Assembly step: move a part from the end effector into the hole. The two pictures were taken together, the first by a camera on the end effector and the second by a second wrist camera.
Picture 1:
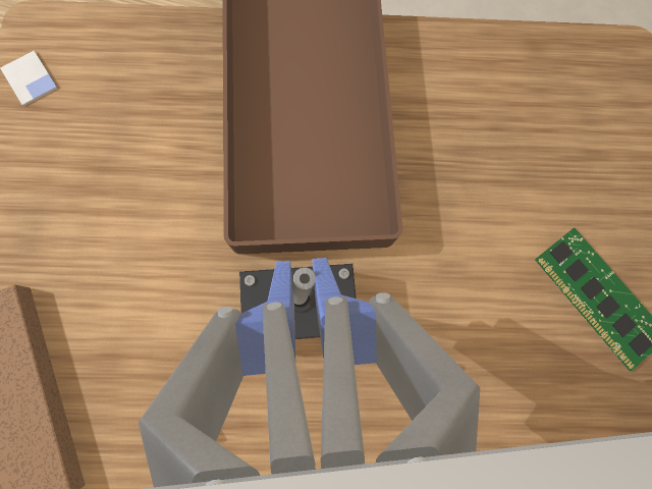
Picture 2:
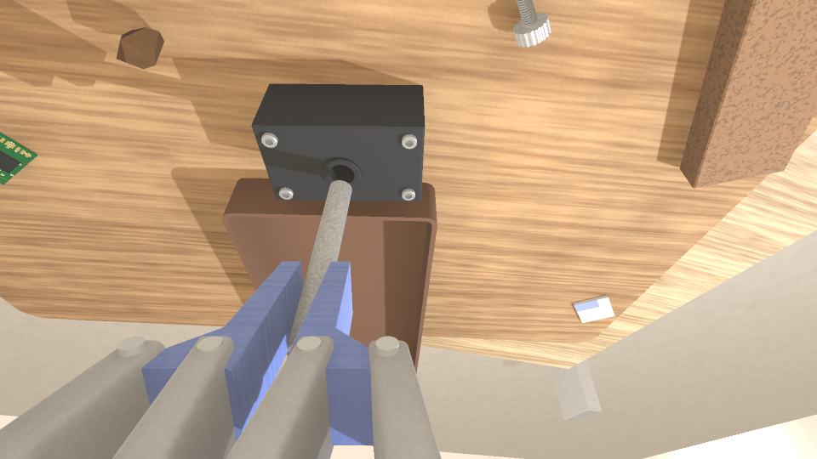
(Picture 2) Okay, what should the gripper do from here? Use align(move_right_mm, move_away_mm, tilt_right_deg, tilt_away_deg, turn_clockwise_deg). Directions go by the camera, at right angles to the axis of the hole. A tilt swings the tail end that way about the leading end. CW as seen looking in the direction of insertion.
align(-0.6, 0.1, 3, -1, 0)
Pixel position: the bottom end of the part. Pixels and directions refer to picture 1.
[299, 296]
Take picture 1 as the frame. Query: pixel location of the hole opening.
[300, 297]
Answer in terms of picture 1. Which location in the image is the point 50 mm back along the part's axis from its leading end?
[303, 283]
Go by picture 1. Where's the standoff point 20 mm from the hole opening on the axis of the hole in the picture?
[299, 293]
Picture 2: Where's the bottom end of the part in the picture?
[341, 188]
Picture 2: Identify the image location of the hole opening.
[341, 175]
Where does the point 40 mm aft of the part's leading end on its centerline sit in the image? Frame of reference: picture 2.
[320, 276]
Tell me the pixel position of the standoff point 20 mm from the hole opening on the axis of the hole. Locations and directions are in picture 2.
[335, 212]
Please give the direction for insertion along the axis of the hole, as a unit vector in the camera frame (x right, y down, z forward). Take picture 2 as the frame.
[0.00, -0.76, 0.65]
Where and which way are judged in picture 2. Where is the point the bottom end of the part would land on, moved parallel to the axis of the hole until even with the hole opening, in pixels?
[343, 175]
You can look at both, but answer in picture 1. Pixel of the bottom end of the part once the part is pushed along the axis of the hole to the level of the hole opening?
[299, 297]
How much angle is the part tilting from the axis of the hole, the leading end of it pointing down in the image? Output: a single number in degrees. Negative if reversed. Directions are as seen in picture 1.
0
